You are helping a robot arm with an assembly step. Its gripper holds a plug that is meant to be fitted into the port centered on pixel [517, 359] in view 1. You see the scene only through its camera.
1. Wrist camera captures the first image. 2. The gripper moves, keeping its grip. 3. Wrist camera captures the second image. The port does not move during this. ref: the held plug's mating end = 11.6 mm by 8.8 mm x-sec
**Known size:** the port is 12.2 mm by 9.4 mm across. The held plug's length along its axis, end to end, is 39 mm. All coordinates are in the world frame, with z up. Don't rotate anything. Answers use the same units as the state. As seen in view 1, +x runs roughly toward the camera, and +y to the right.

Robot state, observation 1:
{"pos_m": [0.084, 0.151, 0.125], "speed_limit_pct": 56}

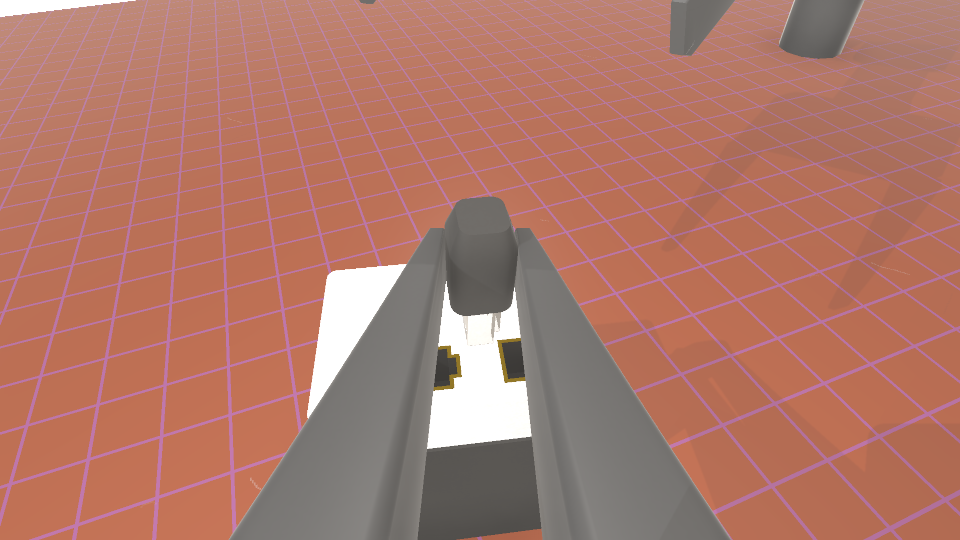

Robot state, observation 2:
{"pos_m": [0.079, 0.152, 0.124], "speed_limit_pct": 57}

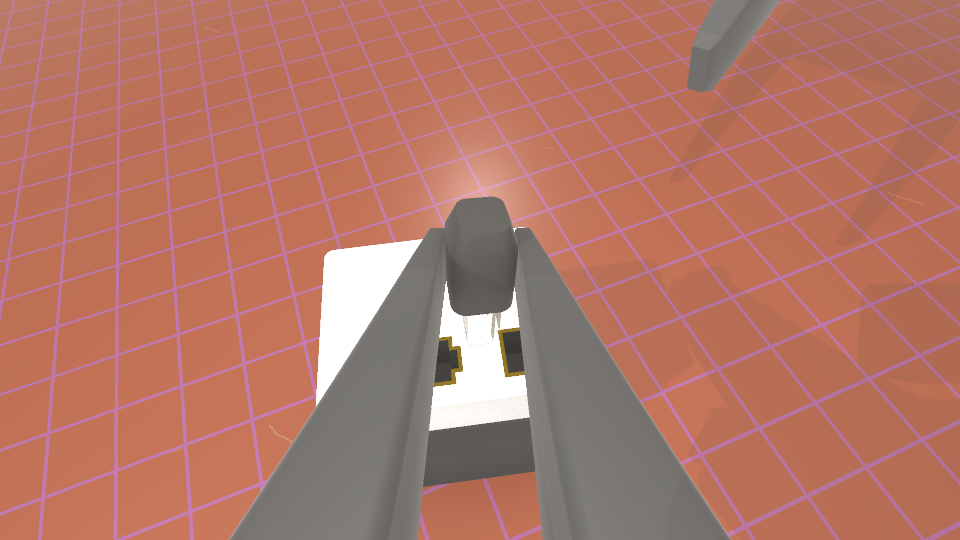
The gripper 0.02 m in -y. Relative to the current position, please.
[0.000, -0.020, 0.000]
